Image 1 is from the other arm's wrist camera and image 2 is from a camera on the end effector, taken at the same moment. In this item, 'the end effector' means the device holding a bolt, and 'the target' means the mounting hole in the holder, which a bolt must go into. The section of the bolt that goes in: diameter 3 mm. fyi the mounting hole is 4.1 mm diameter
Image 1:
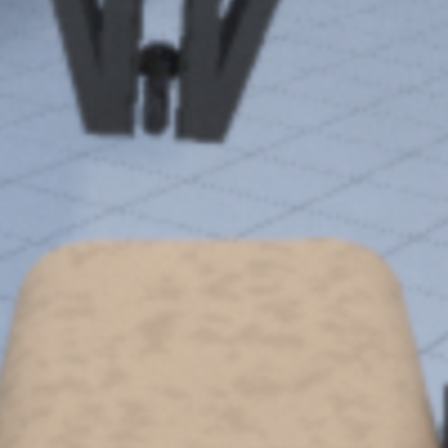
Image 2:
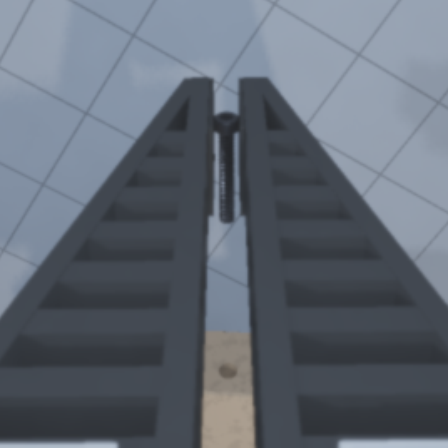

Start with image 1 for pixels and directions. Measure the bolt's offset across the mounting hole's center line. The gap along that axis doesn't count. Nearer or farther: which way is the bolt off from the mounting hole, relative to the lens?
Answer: Nearer
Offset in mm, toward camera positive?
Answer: 1 mm
